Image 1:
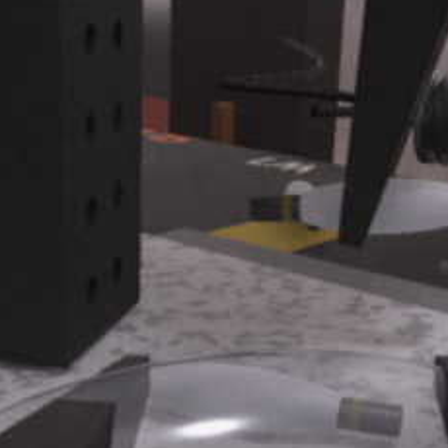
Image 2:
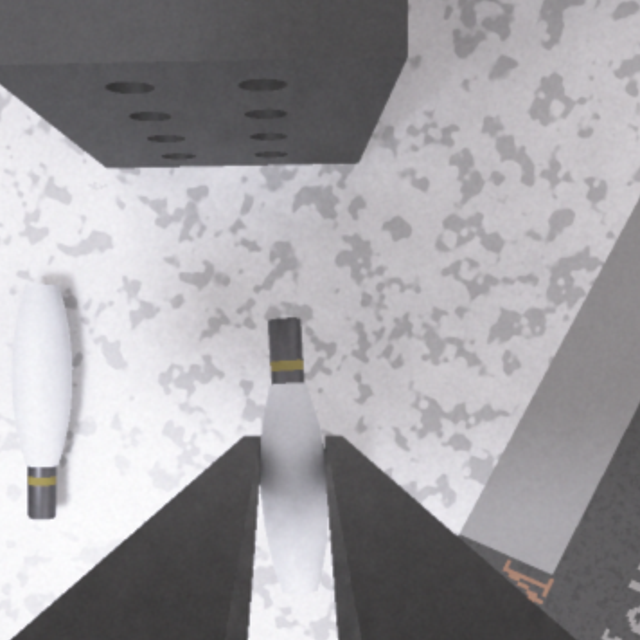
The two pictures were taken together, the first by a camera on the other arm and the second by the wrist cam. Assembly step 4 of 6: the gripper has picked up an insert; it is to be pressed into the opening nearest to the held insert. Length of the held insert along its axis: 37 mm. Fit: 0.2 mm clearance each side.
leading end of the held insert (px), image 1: (252, 208)
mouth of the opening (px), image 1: (118, 195)
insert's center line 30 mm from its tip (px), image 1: (428, 205)
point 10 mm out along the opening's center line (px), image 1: (173, 201)
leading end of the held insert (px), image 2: (284, 319)
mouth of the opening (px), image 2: (268, 136)
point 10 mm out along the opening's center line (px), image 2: (270, 216)
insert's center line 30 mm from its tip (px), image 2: (297, 540)
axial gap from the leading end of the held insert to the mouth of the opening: 24 mm
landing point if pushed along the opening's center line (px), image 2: (280, 136)
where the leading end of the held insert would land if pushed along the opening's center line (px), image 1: (120, 195)
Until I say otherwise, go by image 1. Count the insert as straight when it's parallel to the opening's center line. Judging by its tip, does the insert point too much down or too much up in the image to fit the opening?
down
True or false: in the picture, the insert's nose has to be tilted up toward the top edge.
True
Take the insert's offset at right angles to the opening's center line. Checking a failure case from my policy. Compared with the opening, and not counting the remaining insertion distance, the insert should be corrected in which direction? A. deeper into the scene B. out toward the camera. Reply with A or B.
B
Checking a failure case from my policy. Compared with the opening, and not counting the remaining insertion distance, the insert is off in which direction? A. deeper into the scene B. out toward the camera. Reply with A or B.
A
